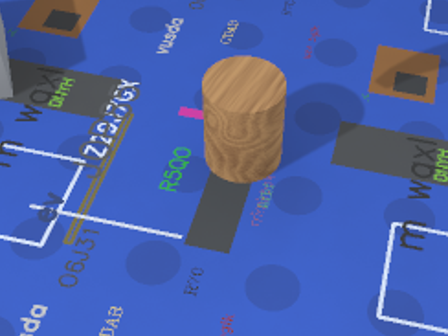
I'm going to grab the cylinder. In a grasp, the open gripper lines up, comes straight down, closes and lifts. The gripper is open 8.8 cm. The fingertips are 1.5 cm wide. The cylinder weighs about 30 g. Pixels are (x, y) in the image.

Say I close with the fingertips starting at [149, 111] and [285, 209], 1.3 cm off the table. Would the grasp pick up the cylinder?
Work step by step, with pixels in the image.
Way in: clear.
The fingers overlap it by 3.3 cm from their tips.
They meet a corner or a slope.
That's too steep for friction to hold.
Answer: No.
